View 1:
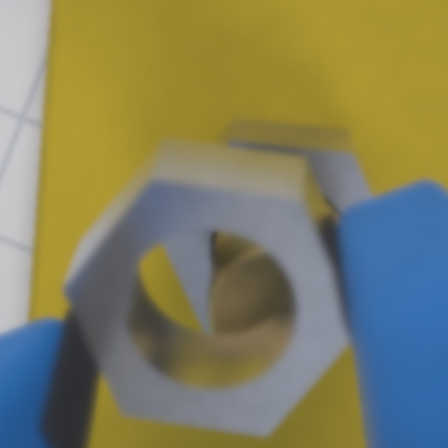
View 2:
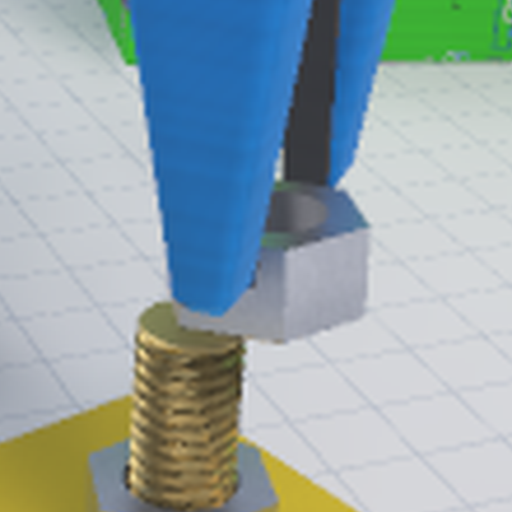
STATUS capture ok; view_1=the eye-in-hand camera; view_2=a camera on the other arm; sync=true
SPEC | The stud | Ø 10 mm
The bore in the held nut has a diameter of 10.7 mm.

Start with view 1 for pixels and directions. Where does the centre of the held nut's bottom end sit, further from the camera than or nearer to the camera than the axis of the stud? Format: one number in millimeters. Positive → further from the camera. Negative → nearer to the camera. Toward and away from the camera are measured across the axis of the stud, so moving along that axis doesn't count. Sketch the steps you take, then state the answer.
View 1: leading end at (219, 260), stud at (278, 315)
View 2: leading end at (263, 302), stud at (192, 322)
Let g be the gap along the axis, d the offset away from view 1's camera, and s the offset to the right in view 1
s ≈ -4.2 mm
In view 1 it looks -3.5 mm out along the axis: 0.31 g + 0.95 d + 0.05 s = -3.5
In view 2 it looks 2.0 mm out along the axis: 0.88 g + 0.34 d - 0.33 s = 2.0
Solving: g = 2.3 mm, d = -4.2 mm
Final answer: -4.2

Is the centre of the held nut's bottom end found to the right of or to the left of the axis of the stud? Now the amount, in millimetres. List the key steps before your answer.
Leading end at (219, 260), stud at (278, 315)
Gap along the axis ≈ 2.4 mm
Pushed straight on, it lands at (220, 250)
Its miss has a component of 62.6 px to the left
Scale that way ≈ 14.83 px/mm
Offset = 62.6 / 14.83 = 4.2 mm
Final answer: 4.2 mm left

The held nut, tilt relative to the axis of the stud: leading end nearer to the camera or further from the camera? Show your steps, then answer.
If it were straight, the held nut would be seen about 17° from end-on
It's seen about 22° from end-on
Its rear end leans 22 - 17 = 5° further from the camera, so its leading end points nearer to the camera
Final answer: nearer
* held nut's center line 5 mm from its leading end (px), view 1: (214, 289)
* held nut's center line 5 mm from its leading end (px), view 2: (264, 249)
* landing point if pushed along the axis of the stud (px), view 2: (260, 327)

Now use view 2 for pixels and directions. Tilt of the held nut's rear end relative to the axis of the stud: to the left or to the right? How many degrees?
3° left

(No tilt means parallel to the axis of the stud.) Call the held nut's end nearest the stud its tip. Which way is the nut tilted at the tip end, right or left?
Right

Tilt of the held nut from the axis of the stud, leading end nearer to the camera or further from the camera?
nearer

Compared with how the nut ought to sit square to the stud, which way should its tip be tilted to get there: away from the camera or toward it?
Away from the camera

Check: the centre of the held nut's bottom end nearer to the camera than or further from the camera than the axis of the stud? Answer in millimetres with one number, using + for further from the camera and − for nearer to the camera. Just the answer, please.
0.0
